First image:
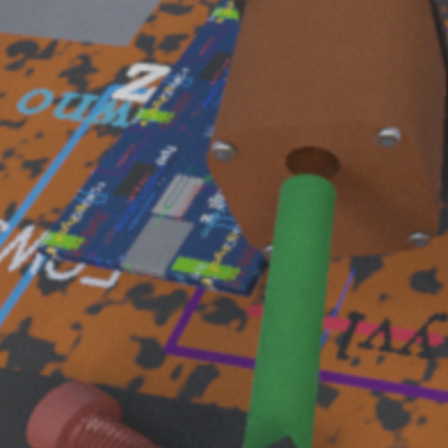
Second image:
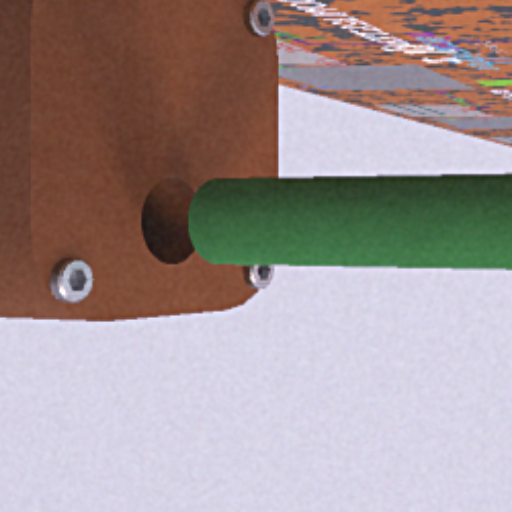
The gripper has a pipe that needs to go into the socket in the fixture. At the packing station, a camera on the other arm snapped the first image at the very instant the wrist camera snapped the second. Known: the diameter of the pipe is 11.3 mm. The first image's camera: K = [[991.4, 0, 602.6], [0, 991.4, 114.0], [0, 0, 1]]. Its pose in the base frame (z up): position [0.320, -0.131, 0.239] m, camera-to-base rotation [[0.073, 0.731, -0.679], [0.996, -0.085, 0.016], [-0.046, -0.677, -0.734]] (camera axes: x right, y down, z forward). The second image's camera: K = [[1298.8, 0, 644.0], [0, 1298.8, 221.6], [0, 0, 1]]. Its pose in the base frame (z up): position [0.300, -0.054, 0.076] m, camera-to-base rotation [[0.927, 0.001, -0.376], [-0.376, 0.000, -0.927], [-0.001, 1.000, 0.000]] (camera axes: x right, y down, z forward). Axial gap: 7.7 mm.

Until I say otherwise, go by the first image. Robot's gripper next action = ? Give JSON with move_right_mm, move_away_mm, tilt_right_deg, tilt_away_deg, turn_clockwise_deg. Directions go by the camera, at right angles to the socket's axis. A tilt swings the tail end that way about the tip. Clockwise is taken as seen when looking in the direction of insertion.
{"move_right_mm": 0.0, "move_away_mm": 0.0, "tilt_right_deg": -2, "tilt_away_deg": 1, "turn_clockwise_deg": 0}
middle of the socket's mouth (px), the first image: (312, 163)
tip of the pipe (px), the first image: (308, 191)
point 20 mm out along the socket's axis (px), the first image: (300, 239)
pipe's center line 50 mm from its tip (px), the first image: (282, 411)
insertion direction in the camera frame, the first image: [-0.07, -0.73, 0.68]
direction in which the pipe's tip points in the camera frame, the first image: [-0.11, -0.73, 0.68]
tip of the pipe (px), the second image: (219, 221)
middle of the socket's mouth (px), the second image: (172, 221)
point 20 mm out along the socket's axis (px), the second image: (296, 221)
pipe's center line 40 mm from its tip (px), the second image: (481, 221)
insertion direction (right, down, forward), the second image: [-0.93, 0.00, 0.38]
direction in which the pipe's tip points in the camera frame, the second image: [-0.91, 0.00, 0.41]
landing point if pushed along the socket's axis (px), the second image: (172, 221)
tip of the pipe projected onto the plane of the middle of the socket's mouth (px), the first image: (312, 163)
